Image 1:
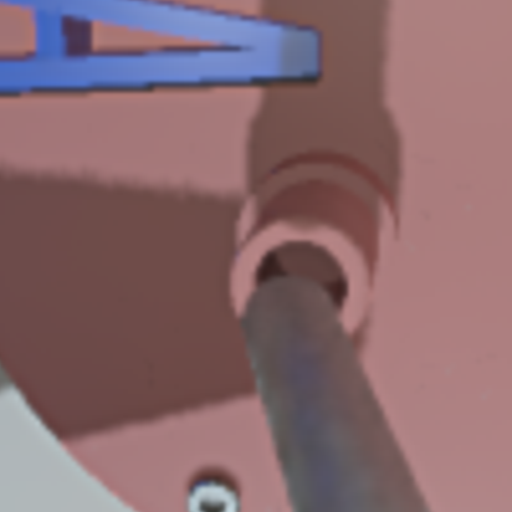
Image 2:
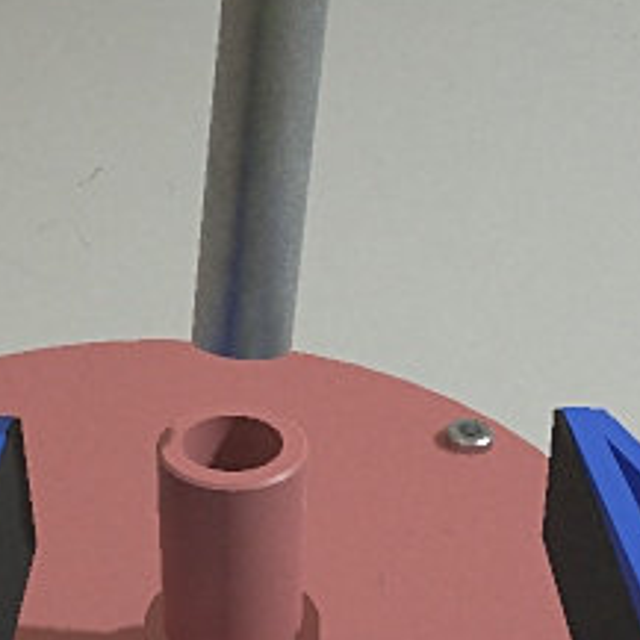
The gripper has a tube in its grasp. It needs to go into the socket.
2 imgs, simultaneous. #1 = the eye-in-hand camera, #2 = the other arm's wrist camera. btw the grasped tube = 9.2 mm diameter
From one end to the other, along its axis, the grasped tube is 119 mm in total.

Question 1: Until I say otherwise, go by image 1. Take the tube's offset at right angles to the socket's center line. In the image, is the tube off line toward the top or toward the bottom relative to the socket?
Toward the bottom
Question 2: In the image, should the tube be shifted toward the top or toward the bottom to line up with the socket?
Toward the top
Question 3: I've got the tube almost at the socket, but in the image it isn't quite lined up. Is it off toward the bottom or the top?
bottom
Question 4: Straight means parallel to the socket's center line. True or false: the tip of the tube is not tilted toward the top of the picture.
False
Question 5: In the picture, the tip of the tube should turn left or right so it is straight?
right
